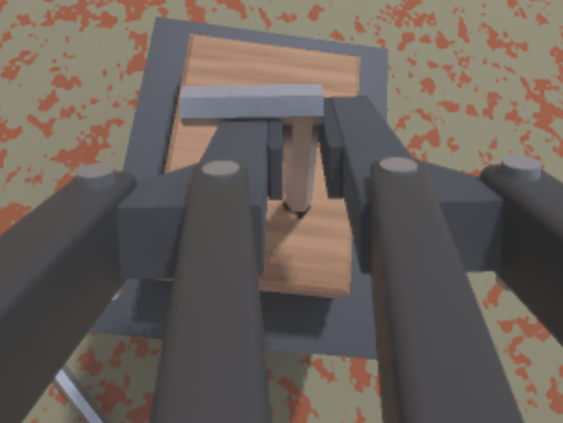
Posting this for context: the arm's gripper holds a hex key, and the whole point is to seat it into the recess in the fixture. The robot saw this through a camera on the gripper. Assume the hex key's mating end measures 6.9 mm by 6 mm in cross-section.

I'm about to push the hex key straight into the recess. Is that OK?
No. Swing the hex key's back end 7 degrees right and 6 degrees down in the image, pivoting on its tip. Twist it 6 degrees clockwise, as seen from its back end. Shift the hex key 0.9 mm down in the image. Then slide it straight in.

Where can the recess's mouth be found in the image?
(296, 205)

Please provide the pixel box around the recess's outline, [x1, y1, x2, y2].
[283, 192, 309, 218]

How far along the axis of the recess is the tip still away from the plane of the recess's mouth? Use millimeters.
Hard to tell when looking along the axis: about 0 to 17 mm. A look from the side would help.

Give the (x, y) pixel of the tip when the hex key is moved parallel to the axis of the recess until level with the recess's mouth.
(296, 202)
